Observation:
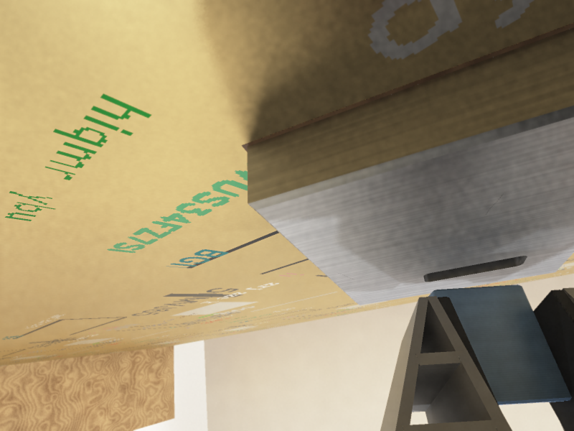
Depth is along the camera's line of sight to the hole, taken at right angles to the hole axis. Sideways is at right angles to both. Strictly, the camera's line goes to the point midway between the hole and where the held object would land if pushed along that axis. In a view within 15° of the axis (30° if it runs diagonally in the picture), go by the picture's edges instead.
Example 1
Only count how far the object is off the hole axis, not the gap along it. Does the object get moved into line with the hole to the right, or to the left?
right

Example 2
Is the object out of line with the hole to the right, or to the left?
left

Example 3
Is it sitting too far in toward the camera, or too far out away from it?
Too far out away from it

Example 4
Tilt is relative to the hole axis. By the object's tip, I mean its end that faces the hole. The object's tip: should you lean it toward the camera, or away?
toward
